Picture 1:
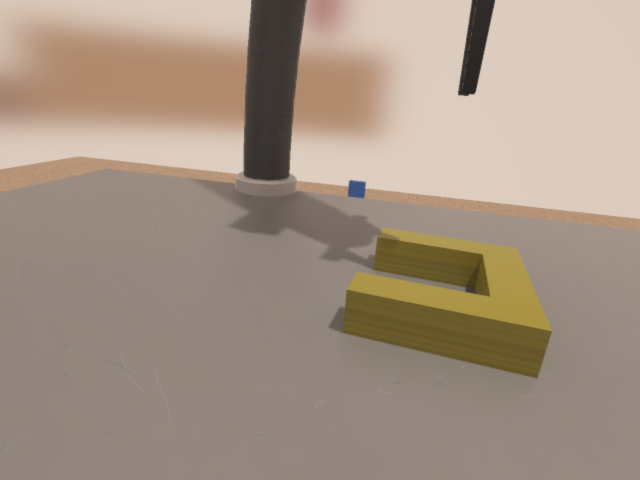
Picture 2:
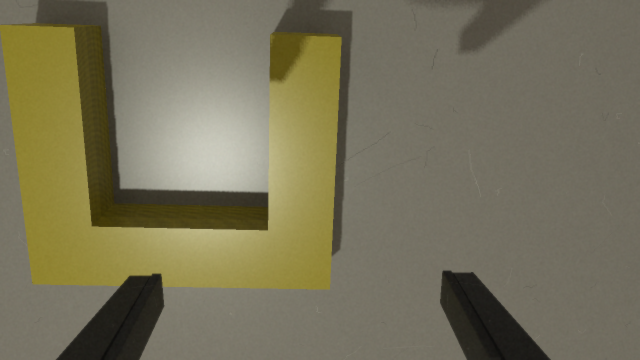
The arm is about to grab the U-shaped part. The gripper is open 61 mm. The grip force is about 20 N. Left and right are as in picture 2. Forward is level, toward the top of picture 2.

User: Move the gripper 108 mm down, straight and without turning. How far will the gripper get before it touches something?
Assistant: All the way

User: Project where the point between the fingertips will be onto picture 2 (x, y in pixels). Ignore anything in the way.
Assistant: (302, 161)

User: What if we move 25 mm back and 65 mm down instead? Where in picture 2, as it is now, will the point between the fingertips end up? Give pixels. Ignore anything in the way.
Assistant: (303, 262)

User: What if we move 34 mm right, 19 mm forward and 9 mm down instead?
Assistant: (453, 192)

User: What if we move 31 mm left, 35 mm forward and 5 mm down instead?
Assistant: (153, 127)

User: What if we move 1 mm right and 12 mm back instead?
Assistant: (308, 336)
